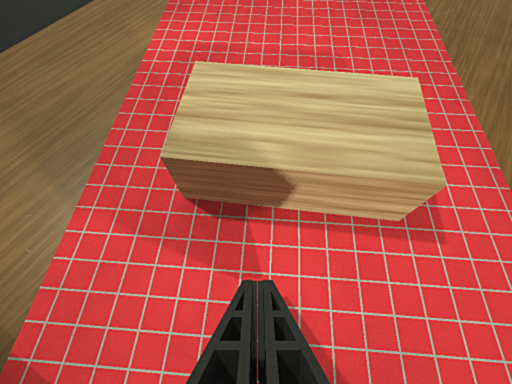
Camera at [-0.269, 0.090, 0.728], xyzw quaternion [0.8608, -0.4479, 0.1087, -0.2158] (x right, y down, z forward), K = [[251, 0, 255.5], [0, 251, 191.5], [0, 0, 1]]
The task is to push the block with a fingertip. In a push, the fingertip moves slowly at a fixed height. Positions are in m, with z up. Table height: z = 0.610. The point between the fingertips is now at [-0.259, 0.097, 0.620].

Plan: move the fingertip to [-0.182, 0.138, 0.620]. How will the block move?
It slides, and turns clockwise by about 20° (seen from above).
